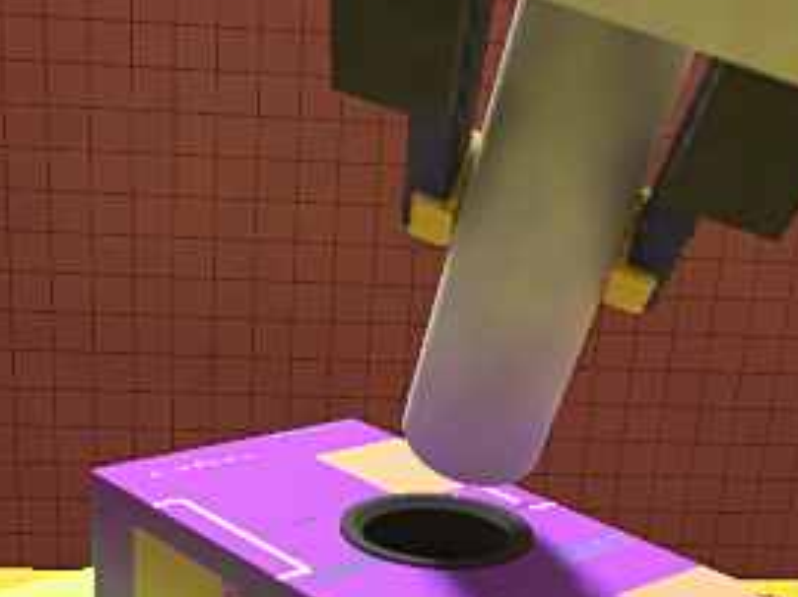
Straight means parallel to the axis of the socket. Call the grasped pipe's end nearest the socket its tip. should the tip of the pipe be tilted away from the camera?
no
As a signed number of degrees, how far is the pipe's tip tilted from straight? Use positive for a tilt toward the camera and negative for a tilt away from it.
-26°
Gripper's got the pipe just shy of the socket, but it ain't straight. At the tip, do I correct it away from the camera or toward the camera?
Toward
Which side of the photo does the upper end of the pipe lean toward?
The right.
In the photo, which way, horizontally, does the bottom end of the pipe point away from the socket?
Left
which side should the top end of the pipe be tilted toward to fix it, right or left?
left
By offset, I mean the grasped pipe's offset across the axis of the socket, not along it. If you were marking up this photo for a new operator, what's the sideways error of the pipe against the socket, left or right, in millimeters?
Right, 5.7 mm
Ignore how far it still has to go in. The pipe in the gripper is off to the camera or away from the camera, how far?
Away from the camera, 4.8 mm.
